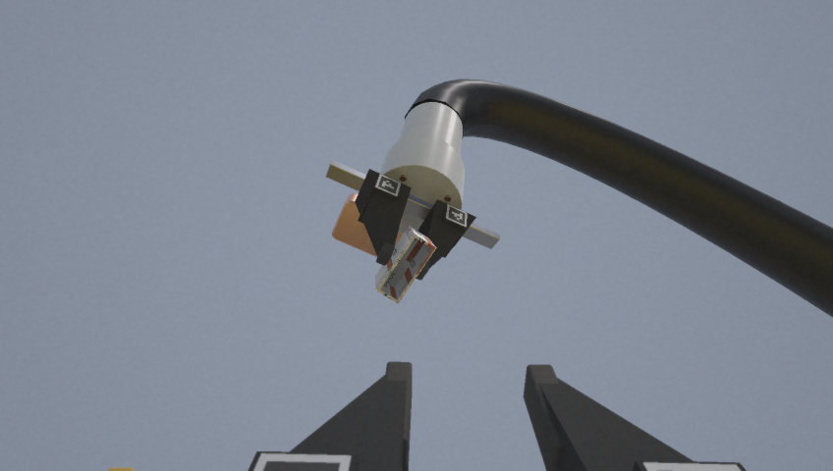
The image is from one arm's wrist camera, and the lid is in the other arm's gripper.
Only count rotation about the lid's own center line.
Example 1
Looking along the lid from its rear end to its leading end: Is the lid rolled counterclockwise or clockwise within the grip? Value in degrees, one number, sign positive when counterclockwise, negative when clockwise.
+10
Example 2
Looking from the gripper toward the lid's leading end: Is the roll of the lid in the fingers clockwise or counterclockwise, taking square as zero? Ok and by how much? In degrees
10 deg counterclockwise
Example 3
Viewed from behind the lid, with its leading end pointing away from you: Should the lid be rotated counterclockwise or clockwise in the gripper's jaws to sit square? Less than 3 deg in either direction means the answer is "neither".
Clockwise
